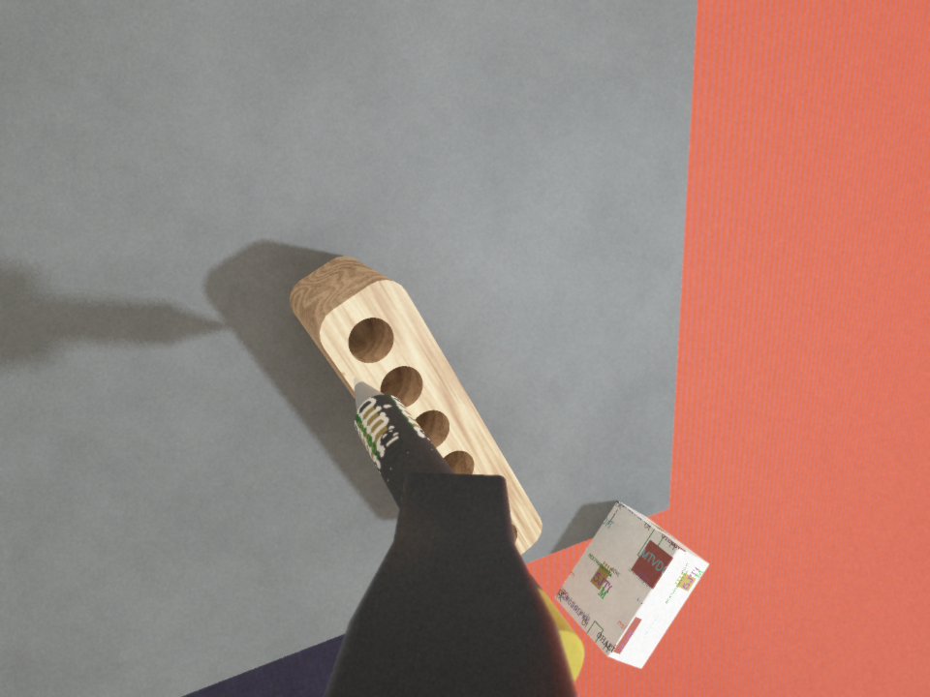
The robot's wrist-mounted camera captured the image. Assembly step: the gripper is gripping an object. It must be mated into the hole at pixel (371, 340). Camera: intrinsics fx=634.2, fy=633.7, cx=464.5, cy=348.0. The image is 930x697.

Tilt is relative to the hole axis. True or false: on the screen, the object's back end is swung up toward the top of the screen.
False

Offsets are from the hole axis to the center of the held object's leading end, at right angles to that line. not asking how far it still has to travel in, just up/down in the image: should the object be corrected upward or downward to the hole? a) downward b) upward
b

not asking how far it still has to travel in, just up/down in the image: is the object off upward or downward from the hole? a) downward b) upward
a

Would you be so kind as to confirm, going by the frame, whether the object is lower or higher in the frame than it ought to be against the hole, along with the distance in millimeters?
Lower, 12.2 mm

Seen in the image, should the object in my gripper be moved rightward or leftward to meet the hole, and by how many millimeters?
Rightward, 8.2 mm

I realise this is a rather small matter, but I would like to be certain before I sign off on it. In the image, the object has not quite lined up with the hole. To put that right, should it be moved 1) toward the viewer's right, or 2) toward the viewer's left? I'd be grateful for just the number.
1

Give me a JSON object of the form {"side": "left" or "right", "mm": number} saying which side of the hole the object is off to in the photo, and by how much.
{"side": "left", "mm": 8.2}

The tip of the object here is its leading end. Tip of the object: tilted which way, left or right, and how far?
3.0° to the right

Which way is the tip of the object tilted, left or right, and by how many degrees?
Right, 3.0 degrees

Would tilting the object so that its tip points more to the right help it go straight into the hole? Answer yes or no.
no
